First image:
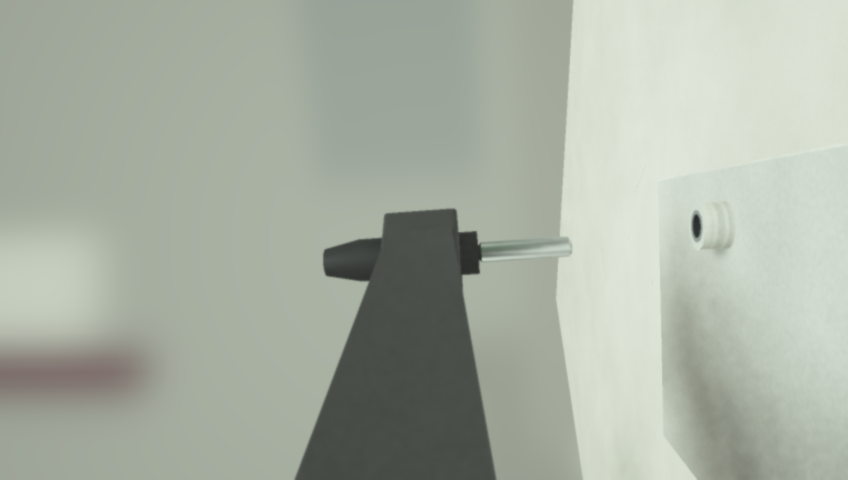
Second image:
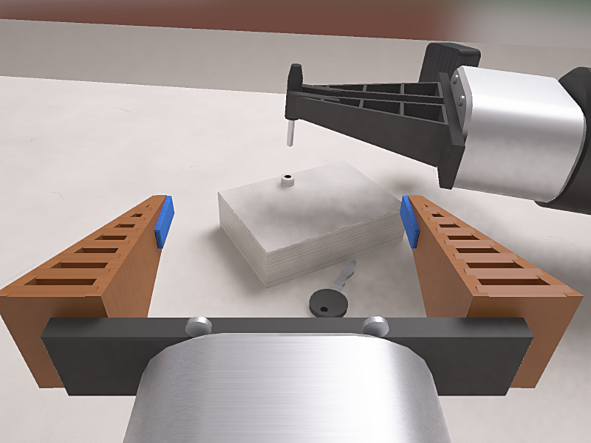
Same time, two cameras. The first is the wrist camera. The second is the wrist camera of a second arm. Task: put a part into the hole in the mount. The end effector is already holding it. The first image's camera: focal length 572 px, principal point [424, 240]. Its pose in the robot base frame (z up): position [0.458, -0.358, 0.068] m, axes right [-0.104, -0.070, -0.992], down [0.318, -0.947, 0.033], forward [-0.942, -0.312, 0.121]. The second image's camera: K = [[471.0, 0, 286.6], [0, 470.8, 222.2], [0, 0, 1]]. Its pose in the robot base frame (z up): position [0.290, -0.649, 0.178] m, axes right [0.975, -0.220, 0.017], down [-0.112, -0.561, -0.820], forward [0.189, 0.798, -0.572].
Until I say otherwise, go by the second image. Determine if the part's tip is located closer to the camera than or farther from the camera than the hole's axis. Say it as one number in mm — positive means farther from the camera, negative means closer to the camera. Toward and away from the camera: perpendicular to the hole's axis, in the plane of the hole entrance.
-3
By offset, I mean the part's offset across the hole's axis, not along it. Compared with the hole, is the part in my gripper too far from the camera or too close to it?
It's too close to the camera.
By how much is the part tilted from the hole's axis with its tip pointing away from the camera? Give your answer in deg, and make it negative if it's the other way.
0
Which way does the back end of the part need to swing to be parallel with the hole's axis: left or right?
left
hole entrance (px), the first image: [696, 226]
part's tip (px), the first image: [571, 246]
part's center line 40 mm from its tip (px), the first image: [367, 259]
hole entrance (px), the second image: [287, 176]
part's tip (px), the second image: [289, 145]
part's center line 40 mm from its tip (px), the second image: [295, 80]
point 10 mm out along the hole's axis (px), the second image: [288, 162]
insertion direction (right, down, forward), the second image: [-0.02, 0.82, 0.57]
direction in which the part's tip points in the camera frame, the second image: [-0.07, 0.81, 0.58]
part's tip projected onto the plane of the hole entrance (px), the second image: [288, 179]
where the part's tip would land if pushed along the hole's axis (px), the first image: [695, 242]
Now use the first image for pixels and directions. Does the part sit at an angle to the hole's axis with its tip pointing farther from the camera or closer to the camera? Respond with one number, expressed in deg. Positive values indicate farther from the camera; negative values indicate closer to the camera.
3
